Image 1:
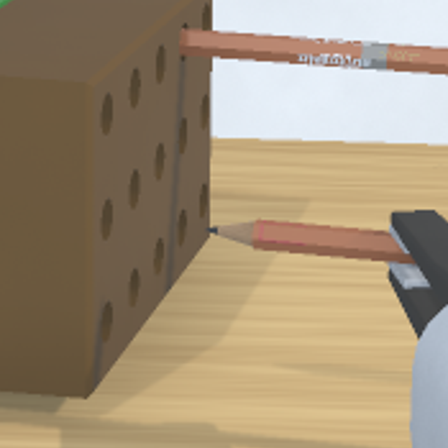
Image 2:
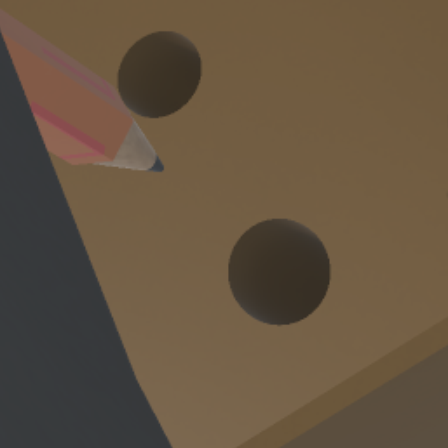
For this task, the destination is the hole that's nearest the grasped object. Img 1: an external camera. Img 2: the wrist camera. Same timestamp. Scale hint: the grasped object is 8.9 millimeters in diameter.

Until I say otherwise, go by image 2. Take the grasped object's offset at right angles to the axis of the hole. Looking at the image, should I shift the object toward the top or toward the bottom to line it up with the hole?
Shift it toward the bottom of the image.

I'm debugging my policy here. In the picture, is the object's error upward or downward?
Upward

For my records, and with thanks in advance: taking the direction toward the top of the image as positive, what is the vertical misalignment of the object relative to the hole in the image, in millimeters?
+3.3 mm
